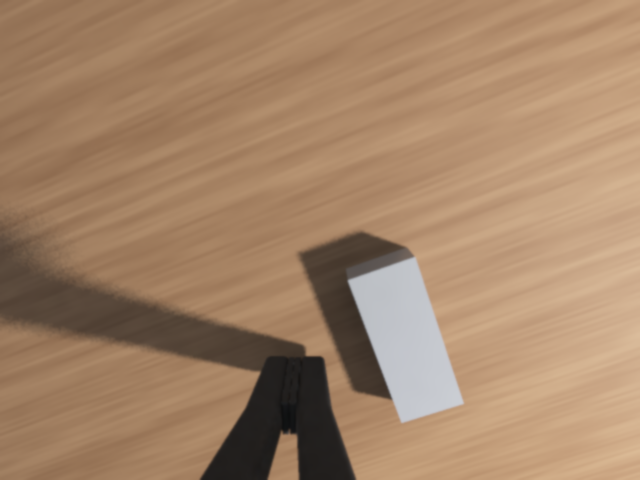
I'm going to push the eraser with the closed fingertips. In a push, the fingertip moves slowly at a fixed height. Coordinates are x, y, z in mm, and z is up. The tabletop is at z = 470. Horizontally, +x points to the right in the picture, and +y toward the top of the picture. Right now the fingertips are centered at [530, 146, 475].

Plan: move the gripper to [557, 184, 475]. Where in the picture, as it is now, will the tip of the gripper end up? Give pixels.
[383, 256]

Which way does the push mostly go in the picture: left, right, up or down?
up

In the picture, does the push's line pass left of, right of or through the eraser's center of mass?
Left of it

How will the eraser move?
It slides, and turns clockwise by about 35° (seen from above).
